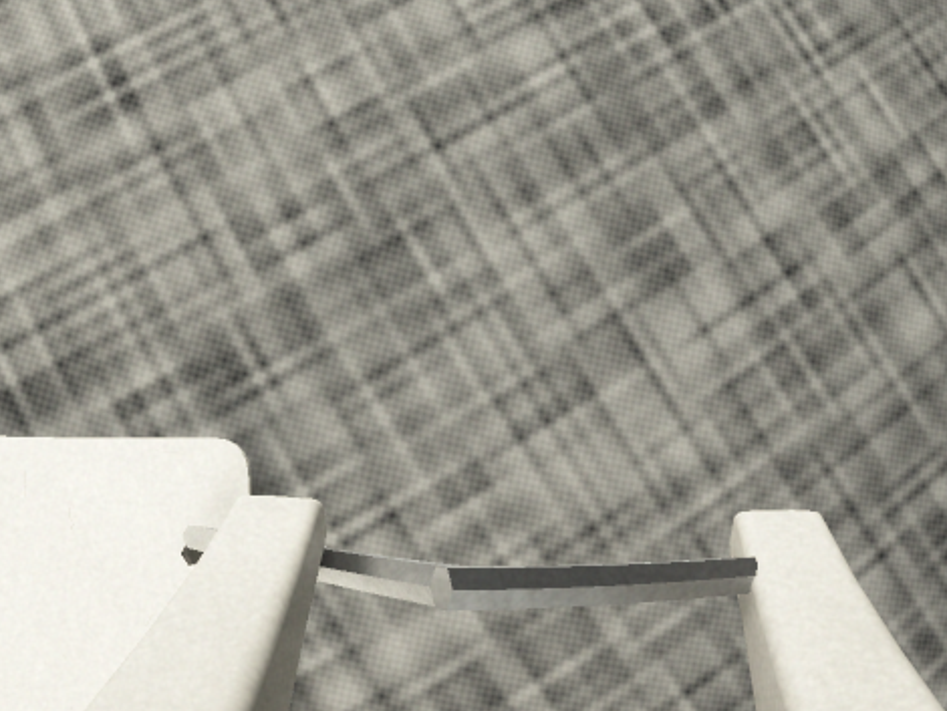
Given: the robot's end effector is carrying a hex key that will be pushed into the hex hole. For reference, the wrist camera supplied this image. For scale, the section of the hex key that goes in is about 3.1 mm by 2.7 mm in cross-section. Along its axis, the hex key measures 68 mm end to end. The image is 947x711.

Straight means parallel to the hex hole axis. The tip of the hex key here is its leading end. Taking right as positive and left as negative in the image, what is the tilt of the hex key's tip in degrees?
-21°
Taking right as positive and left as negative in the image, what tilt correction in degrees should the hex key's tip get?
21°
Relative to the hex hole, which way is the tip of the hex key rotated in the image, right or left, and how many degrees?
Left, 21 degrees
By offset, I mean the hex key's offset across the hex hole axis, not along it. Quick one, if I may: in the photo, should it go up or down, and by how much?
Down, 2.2 mm
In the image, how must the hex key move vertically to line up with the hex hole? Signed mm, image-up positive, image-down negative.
-2.2 mm
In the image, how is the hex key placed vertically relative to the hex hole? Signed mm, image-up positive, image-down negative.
+2.2 mm
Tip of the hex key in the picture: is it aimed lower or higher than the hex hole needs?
lower
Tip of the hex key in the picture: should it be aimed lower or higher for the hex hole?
higher
